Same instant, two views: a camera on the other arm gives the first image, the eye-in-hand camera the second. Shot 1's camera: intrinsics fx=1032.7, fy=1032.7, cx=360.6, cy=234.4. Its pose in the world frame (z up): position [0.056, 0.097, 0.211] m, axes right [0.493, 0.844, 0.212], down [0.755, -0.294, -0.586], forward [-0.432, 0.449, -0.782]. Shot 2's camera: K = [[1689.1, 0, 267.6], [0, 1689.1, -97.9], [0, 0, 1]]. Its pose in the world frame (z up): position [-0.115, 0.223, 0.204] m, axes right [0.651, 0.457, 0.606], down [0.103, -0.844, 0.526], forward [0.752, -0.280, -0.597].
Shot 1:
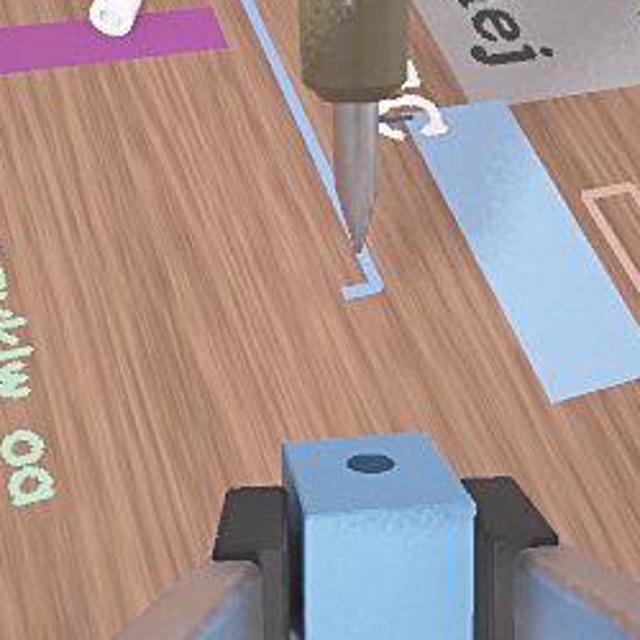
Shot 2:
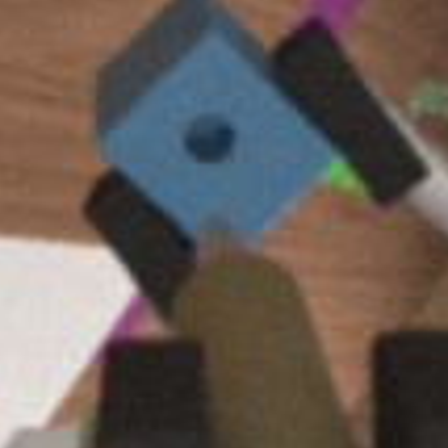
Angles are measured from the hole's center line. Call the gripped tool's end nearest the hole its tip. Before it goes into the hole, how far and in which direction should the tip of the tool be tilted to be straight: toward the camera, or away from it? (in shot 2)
7° away from the camera
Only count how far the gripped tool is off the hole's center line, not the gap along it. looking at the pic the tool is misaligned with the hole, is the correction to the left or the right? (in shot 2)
to the right
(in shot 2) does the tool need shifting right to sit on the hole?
yes
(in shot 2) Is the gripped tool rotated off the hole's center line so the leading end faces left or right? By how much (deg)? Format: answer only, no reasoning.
left, 1°
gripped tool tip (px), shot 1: (358, 252)
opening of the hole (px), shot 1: (370, 463)
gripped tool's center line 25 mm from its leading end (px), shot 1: (353, 27)
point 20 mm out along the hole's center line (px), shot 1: (372, 297)
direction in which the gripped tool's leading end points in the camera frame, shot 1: [0.02, 0.95, 0.30]
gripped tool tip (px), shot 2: (212, 217)
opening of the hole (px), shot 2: (209, 139)
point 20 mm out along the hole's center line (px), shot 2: (223, 193)
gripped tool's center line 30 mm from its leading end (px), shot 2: (256, 376)
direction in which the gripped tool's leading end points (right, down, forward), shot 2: [-0.15, -0.24, 0.96]
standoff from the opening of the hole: 25.2 mm
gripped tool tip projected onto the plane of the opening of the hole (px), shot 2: (196, 146)
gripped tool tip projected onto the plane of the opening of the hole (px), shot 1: (357, 462)
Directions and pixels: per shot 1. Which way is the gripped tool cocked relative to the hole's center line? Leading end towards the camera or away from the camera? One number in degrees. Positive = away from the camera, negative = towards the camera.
7
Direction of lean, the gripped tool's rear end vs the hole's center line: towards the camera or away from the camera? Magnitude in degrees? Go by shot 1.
towards, 7°
